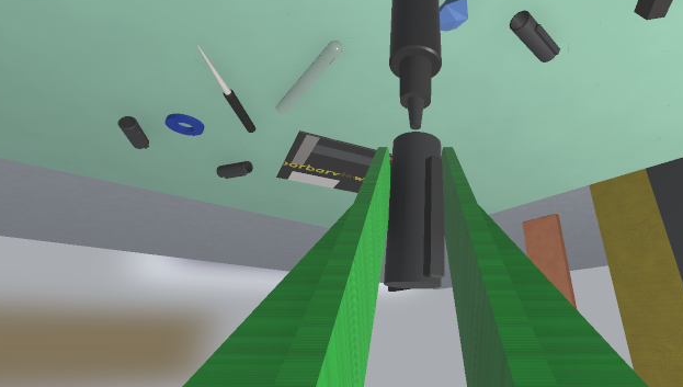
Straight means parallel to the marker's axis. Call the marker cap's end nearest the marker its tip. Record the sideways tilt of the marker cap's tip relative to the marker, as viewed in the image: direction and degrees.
Right, 2°

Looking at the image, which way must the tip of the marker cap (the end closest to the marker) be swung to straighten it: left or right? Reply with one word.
left

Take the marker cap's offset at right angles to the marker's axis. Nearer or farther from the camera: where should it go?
farther

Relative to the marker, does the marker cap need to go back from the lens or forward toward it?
Back from the lens, 1.9 mm.
